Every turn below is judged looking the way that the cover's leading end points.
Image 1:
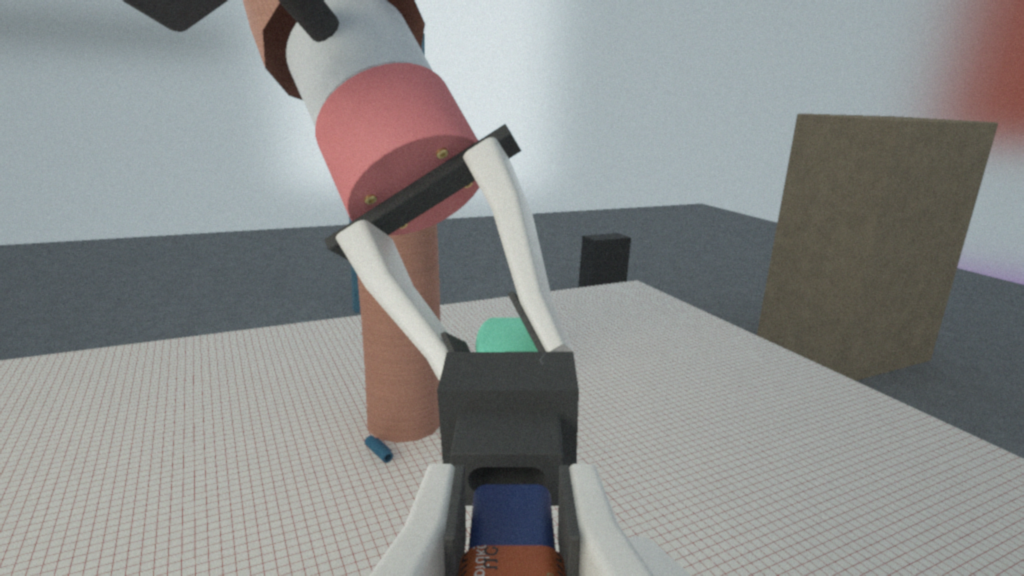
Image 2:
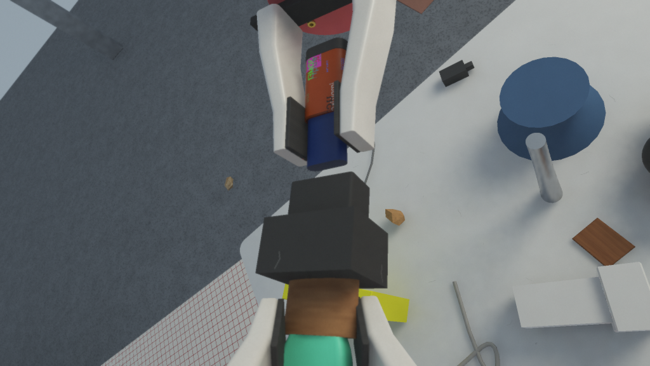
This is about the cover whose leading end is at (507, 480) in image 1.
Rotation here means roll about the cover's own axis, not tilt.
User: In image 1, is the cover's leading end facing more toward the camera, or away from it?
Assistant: toward
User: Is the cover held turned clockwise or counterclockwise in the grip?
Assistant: counterclockwise
